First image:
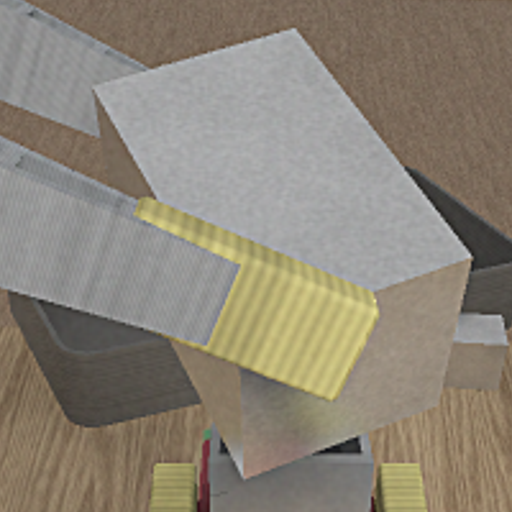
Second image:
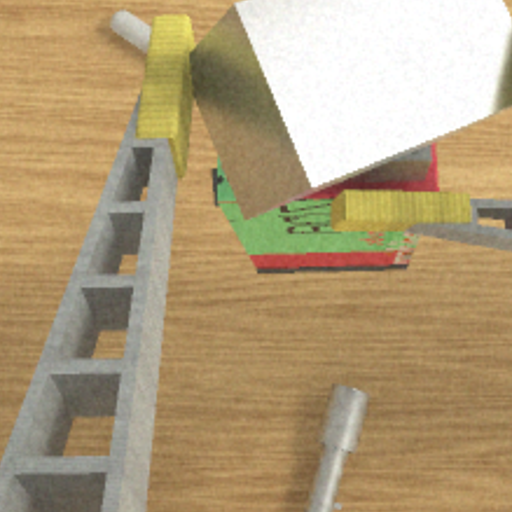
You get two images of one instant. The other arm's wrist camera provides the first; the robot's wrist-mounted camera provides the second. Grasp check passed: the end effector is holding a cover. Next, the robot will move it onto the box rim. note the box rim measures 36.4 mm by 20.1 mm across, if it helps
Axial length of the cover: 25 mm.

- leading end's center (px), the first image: x=269, y=322
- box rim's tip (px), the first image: x=287, y=398
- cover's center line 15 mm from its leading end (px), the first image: x=269, y=235
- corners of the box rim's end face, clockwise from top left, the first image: x=218, y=345, x=350, y=345, x=373, y=463, x=208, y=463
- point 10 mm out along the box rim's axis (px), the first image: x=288, y=328
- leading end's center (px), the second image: x=324, y=101
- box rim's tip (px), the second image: x=324, y=107
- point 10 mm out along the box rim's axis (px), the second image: x=323, y=88
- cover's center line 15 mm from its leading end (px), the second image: x=366, y=72
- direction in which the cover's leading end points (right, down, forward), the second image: [-0.39, 0.30, 0.87]
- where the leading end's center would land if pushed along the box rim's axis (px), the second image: x=325, y=121
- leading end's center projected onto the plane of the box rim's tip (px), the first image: x=269, y=398

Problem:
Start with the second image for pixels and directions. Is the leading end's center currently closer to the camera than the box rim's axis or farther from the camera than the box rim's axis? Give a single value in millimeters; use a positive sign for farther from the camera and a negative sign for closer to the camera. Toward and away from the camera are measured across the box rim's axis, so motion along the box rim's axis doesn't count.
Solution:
-2.5

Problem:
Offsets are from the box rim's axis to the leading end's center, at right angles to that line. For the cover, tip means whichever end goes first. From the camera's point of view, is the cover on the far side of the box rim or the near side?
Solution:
The near side

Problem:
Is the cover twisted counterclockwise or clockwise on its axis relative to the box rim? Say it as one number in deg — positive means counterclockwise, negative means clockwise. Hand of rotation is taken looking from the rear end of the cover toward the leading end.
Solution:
24.1

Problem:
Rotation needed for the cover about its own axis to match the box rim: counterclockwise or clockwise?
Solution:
clockwise

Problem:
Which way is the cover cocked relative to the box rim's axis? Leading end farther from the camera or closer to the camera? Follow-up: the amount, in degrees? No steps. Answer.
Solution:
1.2° farther

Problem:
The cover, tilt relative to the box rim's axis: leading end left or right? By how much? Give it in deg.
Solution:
26.1° left

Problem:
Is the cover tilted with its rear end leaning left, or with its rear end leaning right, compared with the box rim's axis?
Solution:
right

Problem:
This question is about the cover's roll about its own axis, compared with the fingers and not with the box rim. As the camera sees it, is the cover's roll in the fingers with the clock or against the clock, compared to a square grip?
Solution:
against the clock

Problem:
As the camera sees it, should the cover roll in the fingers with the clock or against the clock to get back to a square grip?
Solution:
with the clock

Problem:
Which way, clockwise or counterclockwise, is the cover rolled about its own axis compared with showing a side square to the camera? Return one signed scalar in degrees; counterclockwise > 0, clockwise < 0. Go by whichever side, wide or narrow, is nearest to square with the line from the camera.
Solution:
-12.4

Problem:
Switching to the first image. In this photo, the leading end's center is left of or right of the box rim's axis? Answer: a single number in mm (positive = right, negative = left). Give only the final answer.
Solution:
-2.5

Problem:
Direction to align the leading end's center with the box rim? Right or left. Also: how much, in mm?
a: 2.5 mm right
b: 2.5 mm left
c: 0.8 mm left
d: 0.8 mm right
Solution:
a

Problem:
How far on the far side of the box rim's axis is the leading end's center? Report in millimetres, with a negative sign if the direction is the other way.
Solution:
-0.2

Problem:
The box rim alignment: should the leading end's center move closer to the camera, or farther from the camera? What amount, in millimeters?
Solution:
0.2 mm farther
